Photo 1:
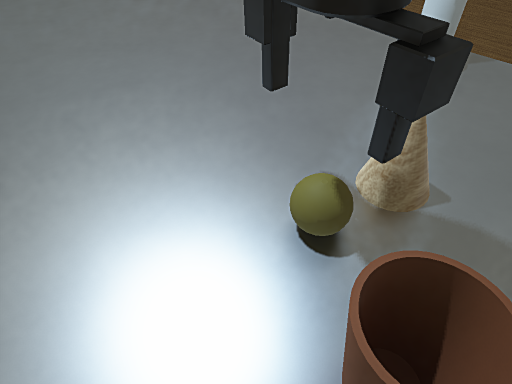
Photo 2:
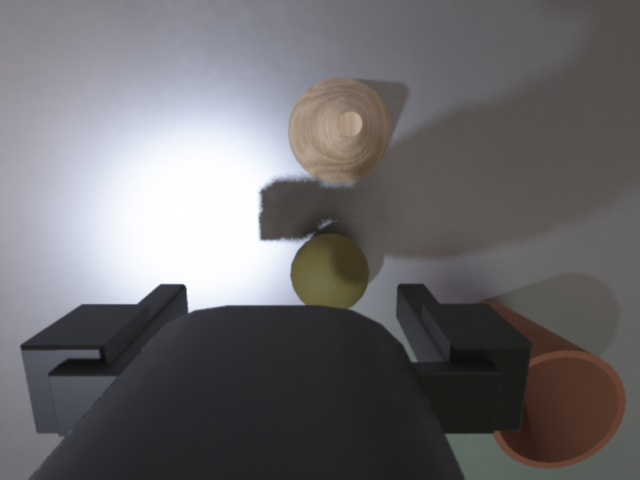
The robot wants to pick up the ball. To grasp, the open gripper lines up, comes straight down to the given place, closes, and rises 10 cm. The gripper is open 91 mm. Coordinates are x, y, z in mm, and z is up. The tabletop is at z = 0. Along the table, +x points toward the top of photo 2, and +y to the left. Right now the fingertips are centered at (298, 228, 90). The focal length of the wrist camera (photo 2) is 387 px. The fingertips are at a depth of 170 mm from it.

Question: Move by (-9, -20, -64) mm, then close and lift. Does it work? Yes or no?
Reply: Yes

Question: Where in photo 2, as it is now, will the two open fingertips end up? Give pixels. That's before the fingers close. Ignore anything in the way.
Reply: (255, 275) and (406, 275)

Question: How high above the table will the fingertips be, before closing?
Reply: 26 mm
